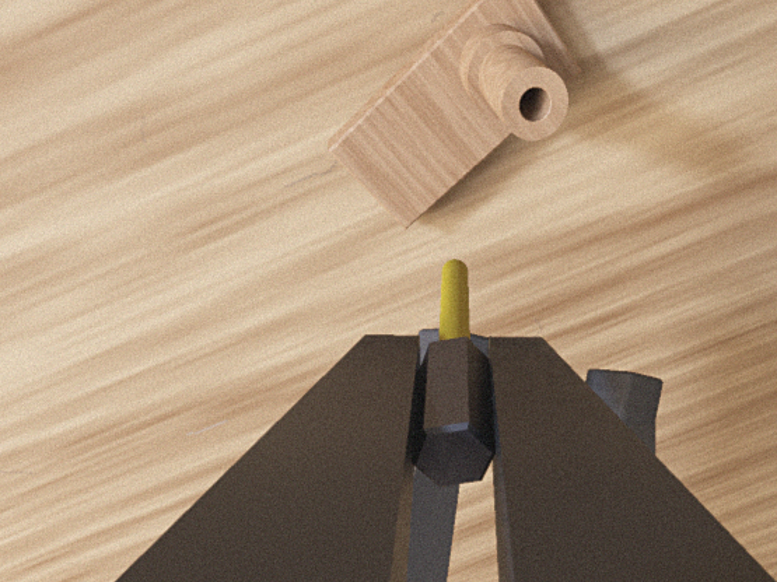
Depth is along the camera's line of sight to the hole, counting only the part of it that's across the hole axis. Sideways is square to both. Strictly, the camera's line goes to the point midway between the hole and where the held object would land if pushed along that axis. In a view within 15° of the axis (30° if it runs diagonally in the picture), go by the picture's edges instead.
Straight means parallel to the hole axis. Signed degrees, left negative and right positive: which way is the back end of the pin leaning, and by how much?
-6°

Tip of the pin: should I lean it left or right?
Left.

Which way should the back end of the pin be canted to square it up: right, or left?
It should be canted right.

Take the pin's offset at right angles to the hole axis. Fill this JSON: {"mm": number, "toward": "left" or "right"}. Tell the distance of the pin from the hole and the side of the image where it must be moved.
{"mm": 23.4, "toward": "right"}

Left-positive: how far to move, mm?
-23.4 mm

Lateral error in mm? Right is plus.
-23.4 mm

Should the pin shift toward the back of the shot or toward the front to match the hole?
Toward the front

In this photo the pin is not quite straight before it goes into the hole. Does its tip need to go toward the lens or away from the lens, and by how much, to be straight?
Toward the lens, 6°
